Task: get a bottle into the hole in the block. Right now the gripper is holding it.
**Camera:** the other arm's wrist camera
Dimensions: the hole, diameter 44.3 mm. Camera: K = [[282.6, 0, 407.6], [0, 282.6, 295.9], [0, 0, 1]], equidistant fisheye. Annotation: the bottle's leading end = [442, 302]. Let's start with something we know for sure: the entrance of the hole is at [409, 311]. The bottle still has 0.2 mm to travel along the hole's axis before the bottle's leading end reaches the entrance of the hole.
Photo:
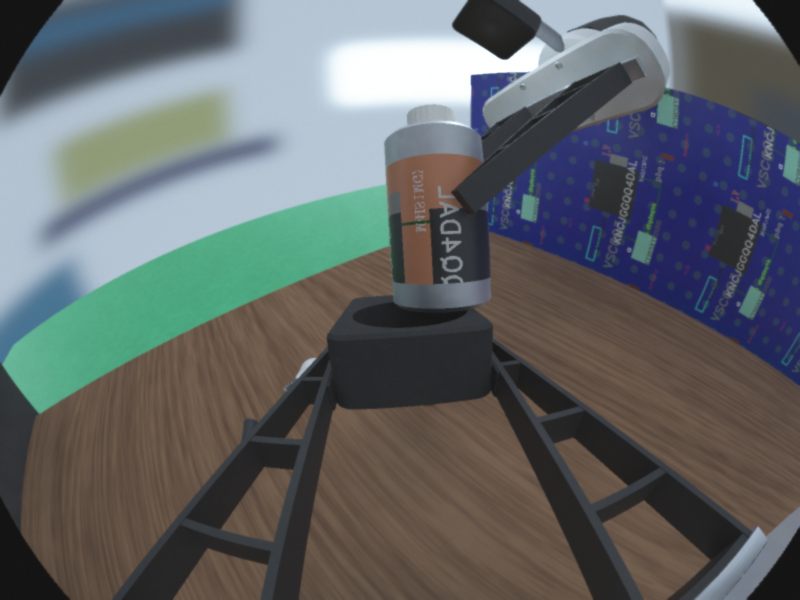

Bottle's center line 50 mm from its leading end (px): [436, 185]
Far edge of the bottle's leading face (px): [439, 294]
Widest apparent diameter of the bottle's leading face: 87 px
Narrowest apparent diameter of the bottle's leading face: 18 px
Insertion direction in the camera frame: [0.06, 0.98, 0.17]
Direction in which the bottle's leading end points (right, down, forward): [0.06, 0.98, 0.17]
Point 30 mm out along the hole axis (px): [405, 232]
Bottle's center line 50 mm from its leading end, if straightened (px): [436, 185]
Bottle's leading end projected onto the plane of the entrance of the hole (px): [442, 302]
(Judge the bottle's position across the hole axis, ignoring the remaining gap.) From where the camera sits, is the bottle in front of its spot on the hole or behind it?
behind
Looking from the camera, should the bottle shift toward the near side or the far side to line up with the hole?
Near side
